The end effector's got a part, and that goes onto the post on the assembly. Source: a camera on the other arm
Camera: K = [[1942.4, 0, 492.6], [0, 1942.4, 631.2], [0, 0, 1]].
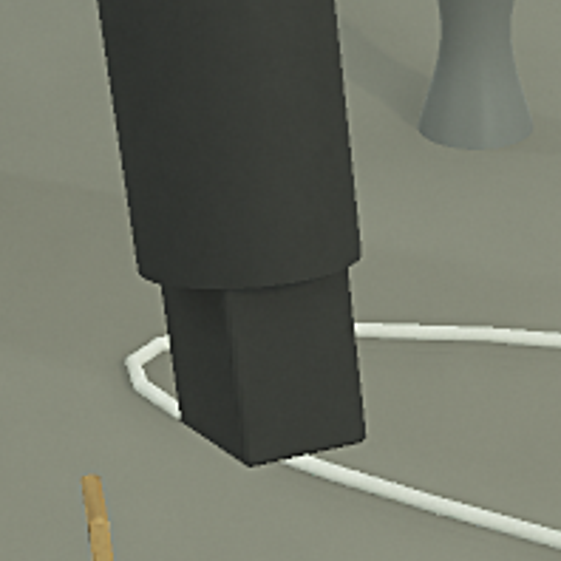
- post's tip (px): (93, 495)
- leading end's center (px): (271, 433)
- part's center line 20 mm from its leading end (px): (229, 104)
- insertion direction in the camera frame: [-0.01, 0.79, 0.61]
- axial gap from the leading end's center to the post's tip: 4.2 mm
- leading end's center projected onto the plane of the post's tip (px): (275, 489)
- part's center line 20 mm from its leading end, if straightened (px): (250, 128)
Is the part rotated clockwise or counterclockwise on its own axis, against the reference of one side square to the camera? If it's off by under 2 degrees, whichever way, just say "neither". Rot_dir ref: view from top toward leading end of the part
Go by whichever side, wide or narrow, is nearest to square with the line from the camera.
counterclockwise
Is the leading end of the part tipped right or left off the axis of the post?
right
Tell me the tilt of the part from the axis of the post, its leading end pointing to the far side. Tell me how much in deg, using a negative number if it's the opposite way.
-16
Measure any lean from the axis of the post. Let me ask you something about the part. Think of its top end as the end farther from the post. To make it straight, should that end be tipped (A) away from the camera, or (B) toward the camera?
B
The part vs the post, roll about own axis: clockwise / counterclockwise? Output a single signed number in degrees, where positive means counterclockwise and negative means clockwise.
13
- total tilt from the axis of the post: 16 degrees
